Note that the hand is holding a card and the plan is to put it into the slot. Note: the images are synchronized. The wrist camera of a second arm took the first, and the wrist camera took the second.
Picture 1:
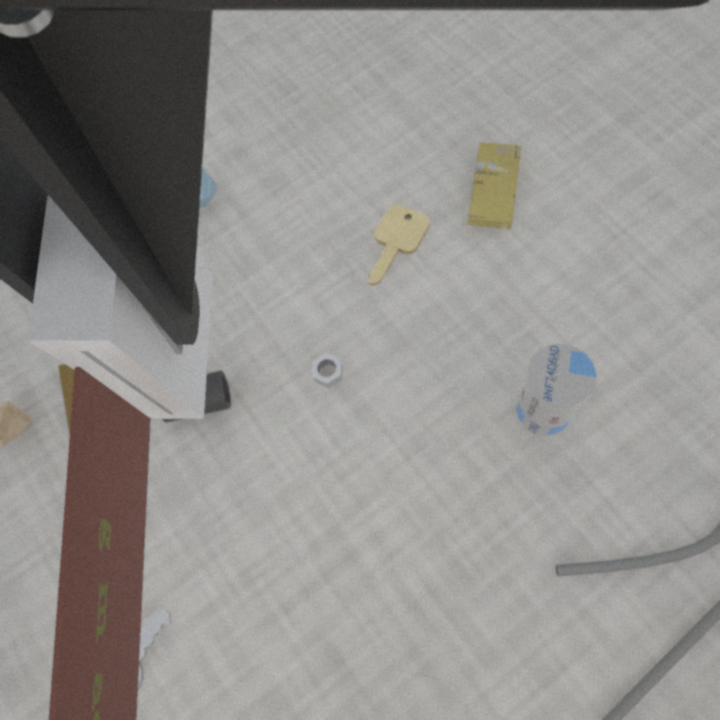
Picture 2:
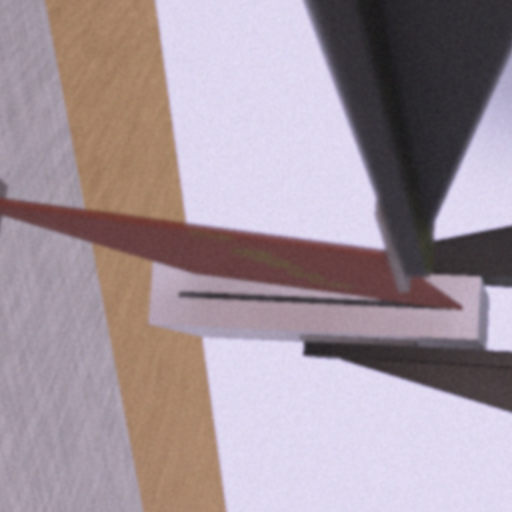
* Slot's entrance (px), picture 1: (136, 388)
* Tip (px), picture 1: (120, 397)
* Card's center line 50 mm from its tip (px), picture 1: (104, 673)
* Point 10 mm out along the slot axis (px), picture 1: (131, 438)
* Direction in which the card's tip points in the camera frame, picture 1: [-0.02, -0.97, 0.23]
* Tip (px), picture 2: (328, 290)
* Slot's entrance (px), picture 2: (314, 300)
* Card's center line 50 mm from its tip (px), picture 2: (251, 259)
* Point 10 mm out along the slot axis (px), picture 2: (303, 294)
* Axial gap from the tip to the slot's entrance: 2.4 mm
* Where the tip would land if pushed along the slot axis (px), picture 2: (330, 291)
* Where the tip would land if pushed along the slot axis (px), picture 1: (121, 385)

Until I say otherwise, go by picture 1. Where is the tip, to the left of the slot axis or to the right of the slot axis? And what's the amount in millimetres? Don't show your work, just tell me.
Left, 2.8 mm

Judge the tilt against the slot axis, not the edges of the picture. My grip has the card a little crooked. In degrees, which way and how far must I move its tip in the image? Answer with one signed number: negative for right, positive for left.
-2.0°

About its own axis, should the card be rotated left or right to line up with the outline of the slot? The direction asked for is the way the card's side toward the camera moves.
Left

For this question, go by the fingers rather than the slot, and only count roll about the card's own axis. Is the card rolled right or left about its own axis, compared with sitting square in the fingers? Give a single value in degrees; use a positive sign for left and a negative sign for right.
-6.9

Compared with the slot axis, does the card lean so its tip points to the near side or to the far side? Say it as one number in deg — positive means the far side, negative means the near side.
-1.5

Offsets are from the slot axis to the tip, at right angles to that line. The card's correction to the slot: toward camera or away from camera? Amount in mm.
Away from camera, 2.3 mm.

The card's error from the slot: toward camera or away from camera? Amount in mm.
Toward camera, 2.3 mm.

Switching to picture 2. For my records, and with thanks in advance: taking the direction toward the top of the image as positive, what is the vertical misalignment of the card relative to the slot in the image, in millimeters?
+1.8 mm

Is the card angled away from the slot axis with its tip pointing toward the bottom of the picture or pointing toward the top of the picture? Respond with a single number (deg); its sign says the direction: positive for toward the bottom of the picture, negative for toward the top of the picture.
-1.3
